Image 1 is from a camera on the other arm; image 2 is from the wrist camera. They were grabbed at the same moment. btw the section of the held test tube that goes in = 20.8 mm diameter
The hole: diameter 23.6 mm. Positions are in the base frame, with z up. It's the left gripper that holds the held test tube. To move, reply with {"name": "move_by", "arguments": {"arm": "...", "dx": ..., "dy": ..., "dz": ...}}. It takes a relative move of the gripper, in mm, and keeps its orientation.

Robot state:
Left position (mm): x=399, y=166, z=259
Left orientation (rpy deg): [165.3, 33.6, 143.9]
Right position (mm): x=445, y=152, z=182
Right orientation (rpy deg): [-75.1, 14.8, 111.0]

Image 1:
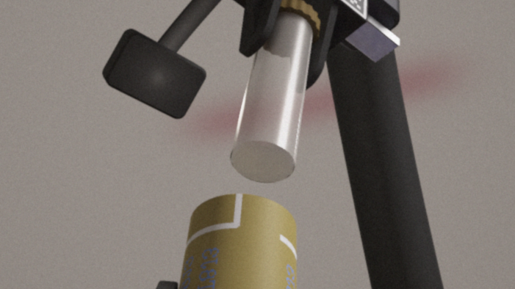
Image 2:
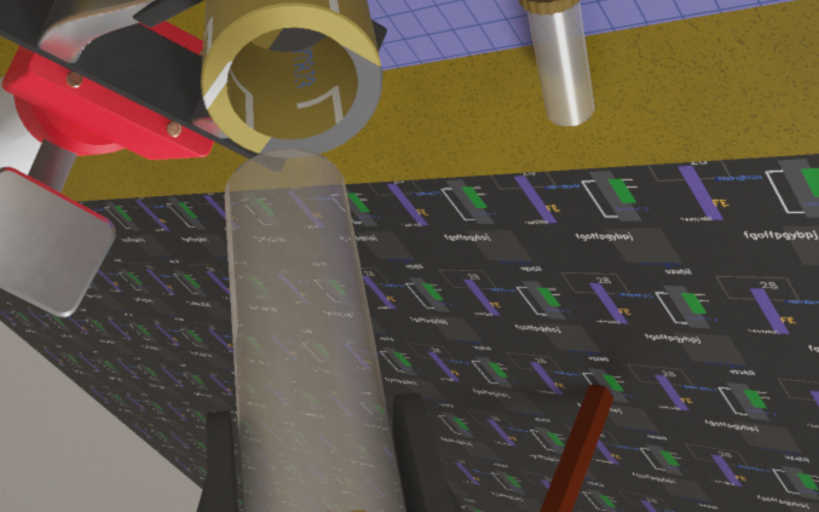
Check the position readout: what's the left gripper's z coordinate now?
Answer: 259

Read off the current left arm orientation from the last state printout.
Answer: [165.3, 33.6, 143.9]
